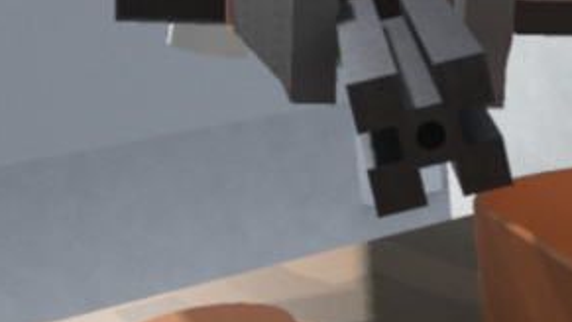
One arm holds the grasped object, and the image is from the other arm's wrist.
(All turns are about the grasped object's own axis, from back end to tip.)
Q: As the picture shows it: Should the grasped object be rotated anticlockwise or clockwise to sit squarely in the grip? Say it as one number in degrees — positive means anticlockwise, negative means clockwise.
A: -15
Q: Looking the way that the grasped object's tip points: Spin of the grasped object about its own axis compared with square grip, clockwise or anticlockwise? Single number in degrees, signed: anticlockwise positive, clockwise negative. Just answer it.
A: -15
